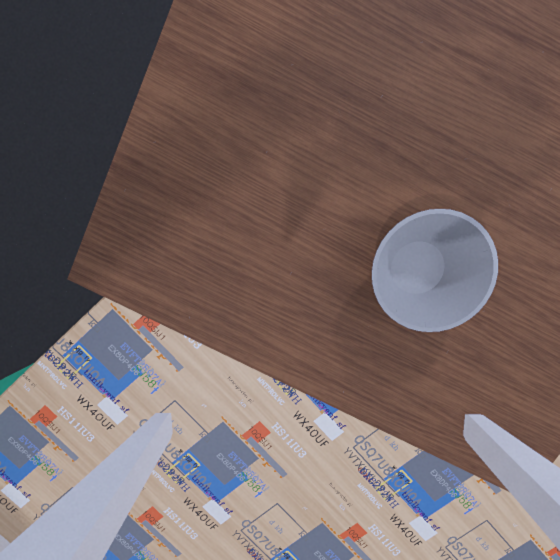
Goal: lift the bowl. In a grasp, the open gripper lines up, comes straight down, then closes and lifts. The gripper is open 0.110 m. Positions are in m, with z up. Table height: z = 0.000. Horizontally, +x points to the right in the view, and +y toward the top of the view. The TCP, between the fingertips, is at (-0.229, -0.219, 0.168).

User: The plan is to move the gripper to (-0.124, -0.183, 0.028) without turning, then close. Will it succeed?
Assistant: Yes

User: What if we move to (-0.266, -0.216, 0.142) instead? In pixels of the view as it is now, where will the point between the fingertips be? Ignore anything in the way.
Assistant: (230, 381)

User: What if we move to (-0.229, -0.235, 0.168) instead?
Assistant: (315, 462)

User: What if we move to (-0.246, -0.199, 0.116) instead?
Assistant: (274, 329)

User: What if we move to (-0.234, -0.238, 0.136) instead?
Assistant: (298, 417)

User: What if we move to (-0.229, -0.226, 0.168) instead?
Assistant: (315, 441)

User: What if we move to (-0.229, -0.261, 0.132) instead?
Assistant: (307, 454)

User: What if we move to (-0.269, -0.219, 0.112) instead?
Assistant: (235, 359)

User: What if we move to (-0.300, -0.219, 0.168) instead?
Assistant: (130, 420)
